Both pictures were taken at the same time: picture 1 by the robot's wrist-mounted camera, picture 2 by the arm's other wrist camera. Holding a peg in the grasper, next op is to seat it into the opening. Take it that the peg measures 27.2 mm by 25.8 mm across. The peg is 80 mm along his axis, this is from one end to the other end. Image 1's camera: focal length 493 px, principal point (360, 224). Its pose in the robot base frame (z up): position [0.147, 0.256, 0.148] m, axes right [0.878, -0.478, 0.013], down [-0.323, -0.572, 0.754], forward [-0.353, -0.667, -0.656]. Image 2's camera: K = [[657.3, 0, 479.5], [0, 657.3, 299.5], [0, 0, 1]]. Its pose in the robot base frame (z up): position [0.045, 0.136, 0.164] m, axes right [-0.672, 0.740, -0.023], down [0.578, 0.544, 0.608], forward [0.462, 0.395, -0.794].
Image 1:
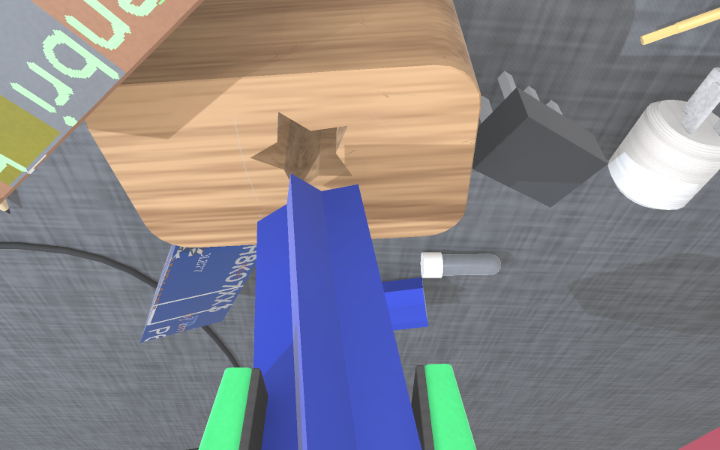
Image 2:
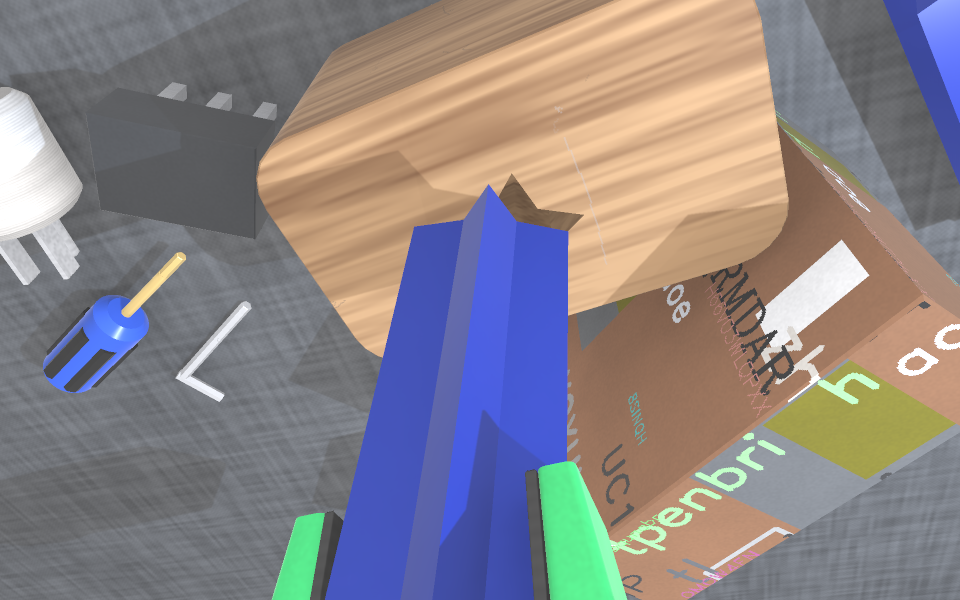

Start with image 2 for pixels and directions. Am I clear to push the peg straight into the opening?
Not yet. Swing the peg's tail end 4° right and 11° to the near side, pivoting on its tip. Twist it 3° counterclockwise, as seen from its tail end. Move the peg 4.7 mm right and 7.0 mm to the far side. Then slide it straight in.
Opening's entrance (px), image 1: (305, 154)
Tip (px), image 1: (314, 215)
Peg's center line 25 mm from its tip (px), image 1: (322, 288)
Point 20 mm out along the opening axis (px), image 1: (300, 211)
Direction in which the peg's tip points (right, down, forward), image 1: [-0.14, -0.64, 0.76]
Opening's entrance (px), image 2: (515, 238)
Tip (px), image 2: (491, 247)
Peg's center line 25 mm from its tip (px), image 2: (477, 358)
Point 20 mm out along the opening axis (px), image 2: (517, 297)
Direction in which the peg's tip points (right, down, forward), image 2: [0.09, -0.74, 0.66]
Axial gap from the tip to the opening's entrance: 14.1 mm
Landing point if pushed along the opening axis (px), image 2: (491, 208)
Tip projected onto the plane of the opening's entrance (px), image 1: (316, 177)

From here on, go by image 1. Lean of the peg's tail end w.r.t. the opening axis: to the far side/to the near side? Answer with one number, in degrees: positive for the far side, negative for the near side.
-10

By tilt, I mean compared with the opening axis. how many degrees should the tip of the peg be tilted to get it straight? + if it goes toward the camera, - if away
+10°
